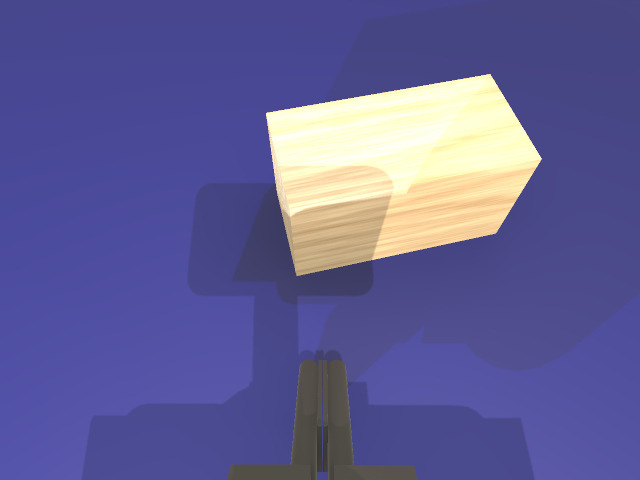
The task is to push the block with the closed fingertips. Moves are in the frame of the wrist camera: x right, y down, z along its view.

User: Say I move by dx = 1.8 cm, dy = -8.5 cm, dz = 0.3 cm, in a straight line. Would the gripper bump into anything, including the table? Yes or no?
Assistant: Yes
